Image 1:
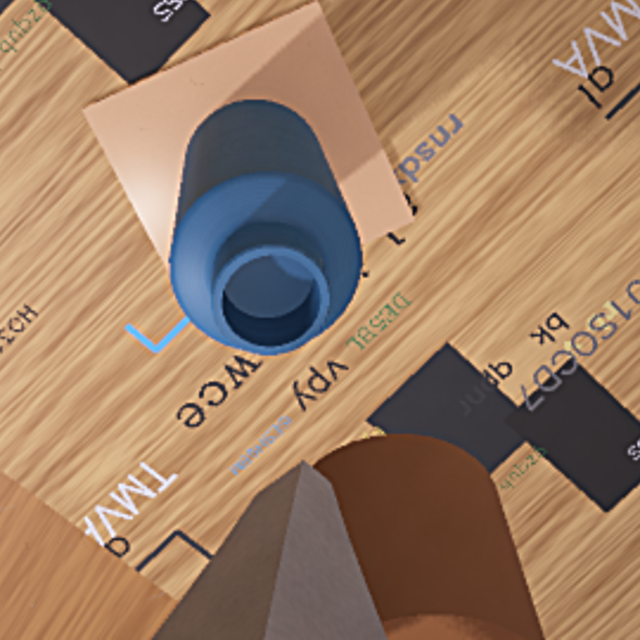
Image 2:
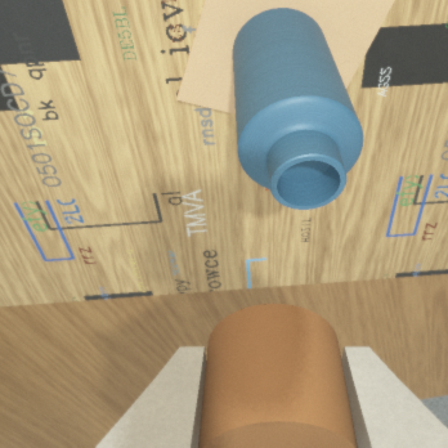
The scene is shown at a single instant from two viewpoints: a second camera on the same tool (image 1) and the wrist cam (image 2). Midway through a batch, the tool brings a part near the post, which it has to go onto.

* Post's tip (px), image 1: x=271, y=301
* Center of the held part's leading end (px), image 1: x=392, y=515
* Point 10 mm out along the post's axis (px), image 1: x=275, y=330
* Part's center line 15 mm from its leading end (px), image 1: x=412, y=633
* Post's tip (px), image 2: x=308, y=184
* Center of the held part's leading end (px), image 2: x=272, y=346
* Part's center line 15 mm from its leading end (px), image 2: x=276, y=419
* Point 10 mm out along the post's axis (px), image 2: x=314, y=210
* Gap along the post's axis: 44 mm
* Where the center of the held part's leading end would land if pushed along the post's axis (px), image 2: x=258, y=197
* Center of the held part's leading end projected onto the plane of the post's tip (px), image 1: x=341, y=335
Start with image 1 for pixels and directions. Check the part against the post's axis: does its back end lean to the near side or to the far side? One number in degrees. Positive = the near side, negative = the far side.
-7
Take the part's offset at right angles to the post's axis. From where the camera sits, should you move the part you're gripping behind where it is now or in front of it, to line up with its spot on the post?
In front
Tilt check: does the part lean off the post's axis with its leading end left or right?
Right
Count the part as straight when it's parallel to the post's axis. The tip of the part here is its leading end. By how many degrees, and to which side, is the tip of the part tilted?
5° to the right
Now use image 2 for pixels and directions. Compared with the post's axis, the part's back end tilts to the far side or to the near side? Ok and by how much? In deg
Near side, 9°
